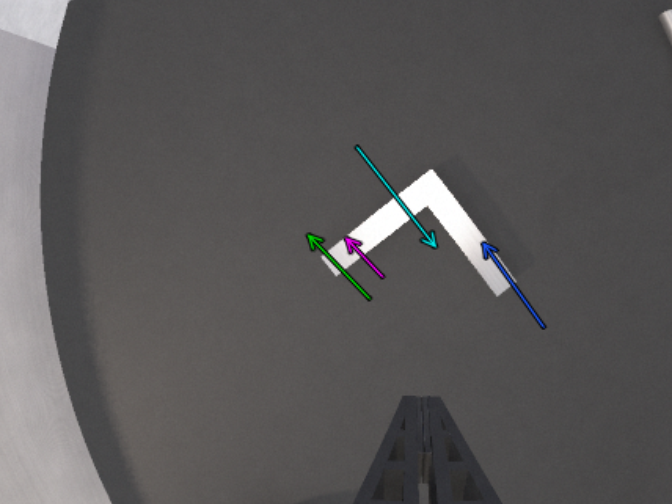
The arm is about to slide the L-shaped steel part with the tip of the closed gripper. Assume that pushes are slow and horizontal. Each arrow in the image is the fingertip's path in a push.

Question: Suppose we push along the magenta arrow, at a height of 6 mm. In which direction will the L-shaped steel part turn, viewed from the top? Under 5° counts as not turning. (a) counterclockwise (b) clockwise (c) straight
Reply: b
